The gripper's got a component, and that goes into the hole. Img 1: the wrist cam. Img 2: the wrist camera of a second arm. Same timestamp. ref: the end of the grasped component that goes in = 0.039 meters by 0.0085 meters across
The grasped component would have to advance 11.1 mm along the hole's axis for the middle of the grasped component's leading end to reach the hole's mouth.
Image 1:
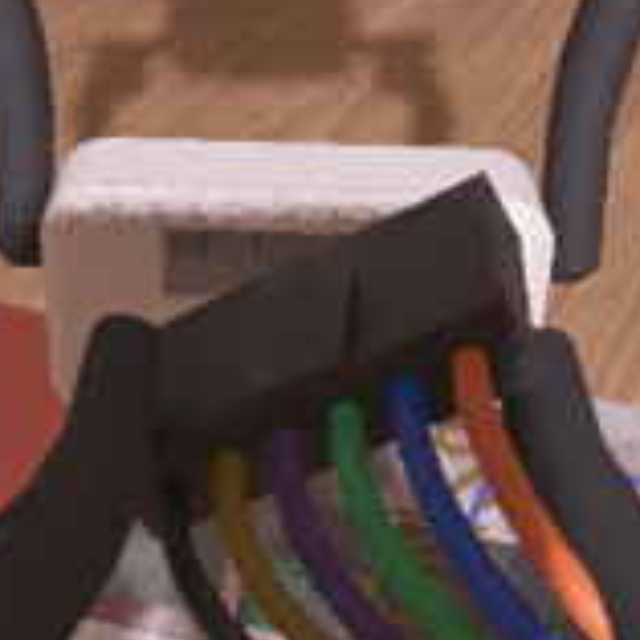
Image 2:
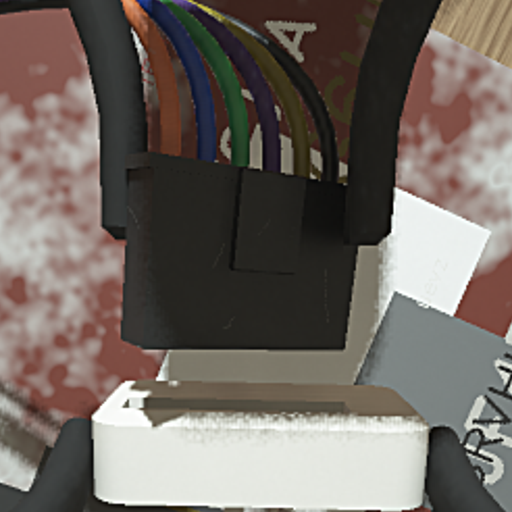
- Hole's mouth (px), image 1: [333, 267]
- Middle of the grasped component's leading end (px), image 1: [335, 280]
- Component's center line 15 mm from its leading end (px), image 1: [326, 354]
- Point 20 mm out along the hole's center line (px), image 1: [335, 360]
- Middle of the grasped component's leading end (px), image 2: [238, 346]
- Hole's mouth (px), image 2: [236, 404]
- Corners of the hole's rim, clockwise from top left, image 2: [129, 397], [344, 402], [352, 413], [121, 407]
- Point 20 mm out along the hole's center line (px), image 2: [239, 290]
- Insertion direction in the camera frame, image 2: [-0.02, 0.97, 0.24]
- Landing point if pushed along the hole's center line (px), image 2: [237, 410]
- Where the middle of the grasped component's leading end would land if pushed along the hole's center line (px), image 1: [333, 233]
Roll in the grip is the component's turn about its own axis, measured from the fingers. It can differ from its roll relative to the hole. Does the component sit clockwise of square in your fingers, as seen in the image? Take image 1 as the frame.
No
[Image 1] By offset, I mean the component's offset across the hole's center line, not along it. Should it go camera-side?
No.
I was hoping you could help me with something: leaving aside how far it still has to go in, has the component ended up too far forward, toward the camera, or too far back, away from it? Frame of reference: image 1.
forward
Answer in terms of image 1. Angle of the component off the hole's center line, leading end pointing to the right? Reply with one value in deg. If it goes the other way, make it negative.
4.1
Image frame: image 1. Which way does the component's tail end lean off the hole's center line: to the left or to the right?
Left
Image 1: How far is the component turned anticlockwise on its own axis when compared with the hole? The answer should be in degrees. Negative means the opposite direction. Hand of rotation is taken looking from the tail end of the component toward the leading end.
31.9
